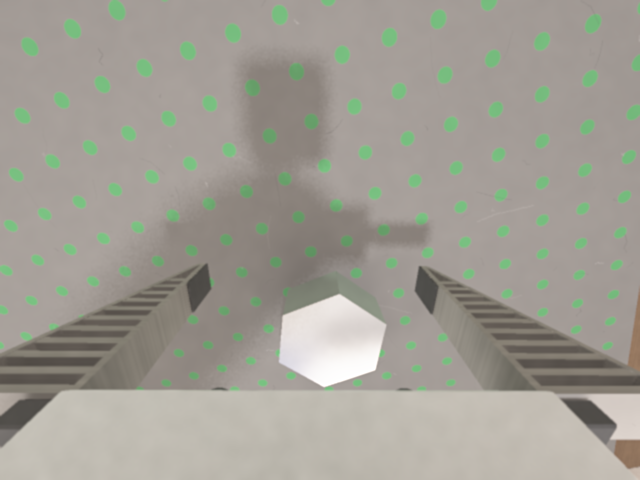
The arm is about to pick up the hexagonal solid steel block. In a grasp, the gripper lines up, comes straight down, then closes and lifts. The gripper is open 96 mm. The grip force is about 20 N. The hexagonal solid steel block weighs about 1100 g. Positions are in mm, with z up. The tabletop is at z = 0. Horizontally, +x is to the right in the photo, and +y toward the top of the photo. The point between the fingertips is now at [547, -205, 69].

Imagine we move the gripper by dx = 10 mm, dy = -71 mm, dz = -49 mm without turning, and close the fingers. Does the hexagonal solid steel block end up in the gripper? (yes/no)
yes

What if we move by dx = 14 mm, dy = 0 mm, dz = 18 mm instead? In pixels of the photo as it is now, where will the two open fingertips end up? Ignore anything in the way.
[226, 298] and [467, 300]

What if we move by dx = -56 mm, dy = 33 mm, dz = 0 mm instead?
[61, 206] and [294, 210]

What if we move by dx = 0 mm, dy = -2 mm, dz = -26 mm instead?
[228, 257] and [398, 260]

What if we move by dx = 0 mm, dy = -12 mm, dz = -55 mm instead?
[244, 254] and [384, 255]
